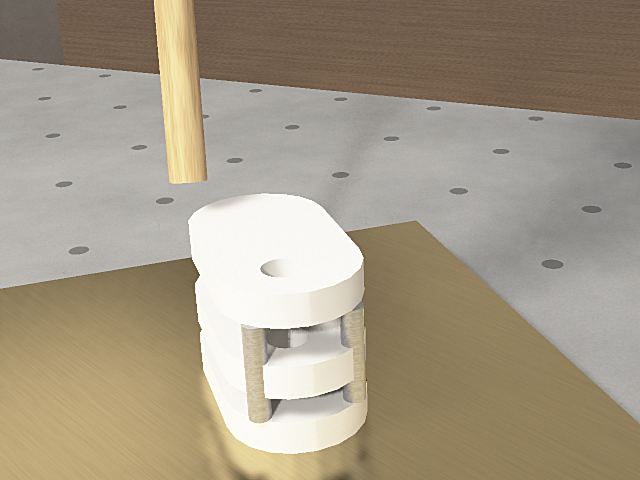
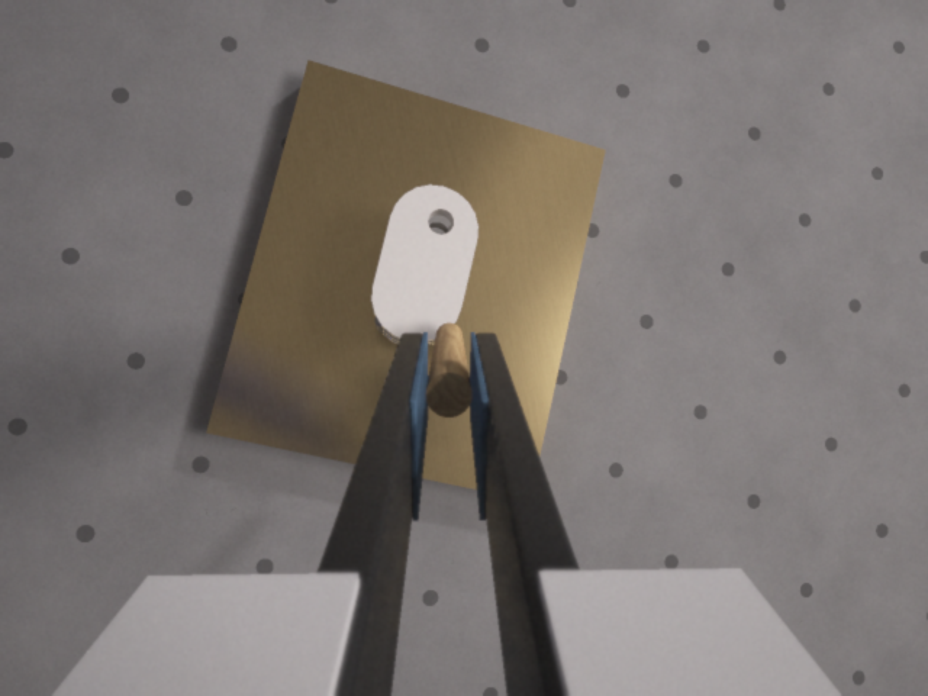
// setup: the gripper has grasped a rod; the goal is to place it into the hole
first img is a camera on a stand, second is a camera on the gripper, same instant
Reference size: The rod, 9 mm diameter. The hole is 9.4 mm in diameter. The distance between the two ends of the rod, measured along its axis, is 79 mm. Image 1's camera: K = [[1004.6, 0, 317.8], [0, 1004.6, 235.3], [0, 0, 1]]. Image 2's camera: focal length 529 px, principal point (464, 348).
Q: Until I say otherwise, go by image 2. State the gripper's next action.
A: Swing the rod's top 6° to the right and 13° toward the top of the picture, pivoting on its tip. Move the rod 2.1 mm to the left and 41.5 mm toward the top of the picture. Then push it straight in.
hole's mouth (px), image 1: (282, 267)
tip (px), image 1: (188, 181)
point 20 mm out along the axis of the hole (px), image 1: (277, 176)
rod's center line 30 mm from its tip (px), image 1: (177, 51)
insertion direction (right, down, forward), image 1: [0.04, 0.92, 0.39]
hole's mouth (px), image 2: (441, 221)
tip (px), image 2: (449, 335)
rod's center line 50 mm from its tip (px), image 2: (449, 365)
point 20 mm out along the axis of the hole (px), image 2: (447, 203)
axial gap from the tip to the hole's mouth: 7.3 mm
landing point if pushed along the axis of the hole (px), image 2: (446, 337)
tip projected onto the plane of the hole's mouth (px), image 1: (191, 209)
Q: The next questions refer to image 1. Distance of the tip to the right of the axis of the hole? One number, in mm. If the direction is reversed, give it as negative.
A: -19.0
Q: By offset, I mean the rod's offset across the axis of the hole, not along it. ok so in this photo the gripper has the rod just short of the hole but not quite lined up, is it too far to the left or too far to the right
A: too far to the left
